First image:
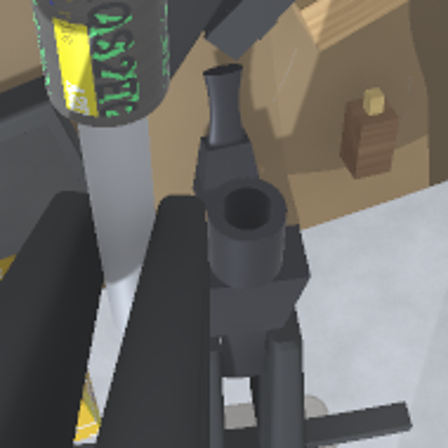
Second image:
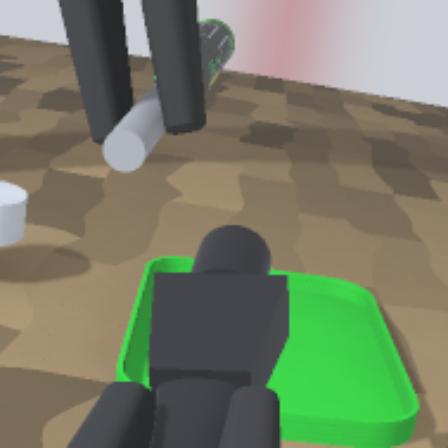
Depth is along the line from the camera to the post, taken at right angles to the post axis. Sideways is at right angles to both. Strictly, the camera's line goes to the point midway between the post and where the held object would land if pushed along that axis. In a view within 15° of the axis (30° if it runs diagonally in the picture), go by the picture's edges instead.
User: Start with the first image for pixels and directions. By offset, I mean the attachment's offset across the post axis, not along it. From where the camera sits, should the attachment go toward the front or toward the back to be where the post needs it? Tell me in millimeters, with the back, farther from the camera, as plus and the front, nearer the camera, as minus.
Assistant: -23.8 mm
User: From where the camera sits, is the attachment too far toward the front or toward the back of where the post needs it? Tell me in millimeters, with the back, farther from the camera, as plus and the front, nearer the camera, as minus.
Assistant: +23.8 mm
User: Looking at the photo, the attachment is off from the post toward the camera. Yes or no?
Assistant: No
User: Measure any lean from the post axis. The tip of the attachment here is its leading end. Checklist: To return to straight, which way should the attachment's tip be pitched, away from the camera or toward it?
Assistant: The tip should be pitched 2° away from the camera.
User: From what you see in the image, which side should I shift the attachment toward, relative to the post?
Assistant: The left
